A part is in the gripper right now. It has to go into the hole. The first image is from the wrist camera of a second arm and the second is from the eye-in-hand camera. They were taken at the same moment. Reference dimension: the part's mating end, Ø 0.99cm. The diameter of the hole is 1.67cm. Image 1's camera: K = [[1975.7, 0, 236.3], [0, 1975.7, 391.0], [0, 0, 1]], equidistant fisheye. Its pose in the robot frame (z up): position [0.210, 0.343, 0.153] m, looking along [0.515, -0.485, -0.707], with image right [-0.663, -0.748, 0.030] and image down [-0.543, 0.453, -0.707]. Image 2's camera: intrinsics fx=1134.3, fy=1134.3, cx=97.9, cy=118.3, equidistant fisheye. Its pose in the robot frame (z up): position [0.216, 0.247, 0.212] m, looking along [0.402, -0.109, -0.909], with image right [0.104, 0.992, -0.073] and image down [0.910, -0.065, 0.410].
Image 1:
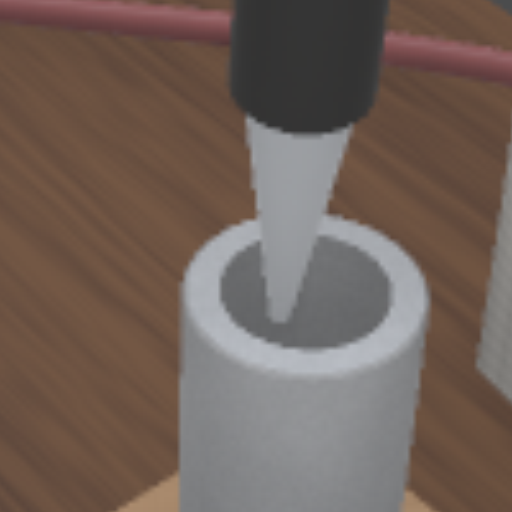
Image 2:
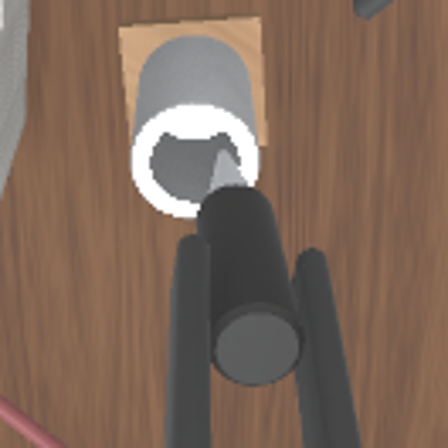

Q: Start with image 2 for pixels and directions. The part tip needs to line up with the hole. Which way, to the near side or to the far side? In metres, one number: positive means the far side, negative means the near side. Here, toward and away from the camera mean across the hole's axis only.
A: 0.0021
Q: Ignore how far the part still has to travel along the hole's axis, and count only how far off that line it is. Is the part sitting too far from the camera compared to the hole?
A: No
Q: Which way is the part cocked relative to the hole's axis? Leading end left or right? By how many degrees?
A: 2.4 degrees left
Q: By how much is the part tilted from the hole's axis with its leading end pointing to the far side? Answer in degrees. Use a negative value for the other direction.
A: 4.8
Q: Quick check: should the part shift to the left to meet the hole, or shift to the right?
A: It should shift to the left.
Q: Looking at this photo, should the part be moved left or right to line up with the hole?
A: It should be moved left.
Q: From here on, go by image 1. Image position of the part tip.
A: (279, 314)
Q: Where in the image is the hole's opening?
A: (306, 289)
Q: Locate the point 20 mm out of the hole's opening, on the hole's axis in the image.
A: (317, 123)
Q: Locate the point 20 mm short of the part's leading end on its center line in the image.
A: (295, 159)
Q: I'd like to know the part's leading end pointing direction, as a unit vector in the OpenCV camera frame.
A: [-0.05, 0.64, 0.77]
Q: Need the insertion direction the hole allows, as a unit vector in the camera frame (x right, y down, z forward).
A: [-0.03, 0.71, 0.71]
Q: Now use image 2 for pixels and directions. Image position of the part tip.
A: (223, 154)
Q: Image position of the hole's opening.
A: (195, 163)
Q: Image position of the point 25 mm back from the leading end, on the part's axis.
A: (233, 211)
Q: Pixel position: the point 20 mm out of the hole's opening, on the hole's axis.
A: (195, 216)
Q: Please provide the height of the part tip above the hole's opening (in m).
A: 0.0013
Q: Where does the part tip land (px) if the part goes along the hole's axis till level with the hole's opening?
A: (223, 151)
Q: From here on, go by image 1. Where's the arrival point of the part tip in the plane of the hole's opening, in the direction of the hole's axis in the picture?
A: (279, 324)
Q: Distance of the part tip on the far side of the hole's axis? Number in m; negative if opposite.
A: -0.0051
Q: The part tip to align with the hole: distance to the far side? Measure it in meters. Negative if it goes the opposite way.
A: 0.0051
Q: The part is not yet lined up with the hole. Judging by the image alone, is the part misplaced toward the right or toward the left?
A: Toward the left
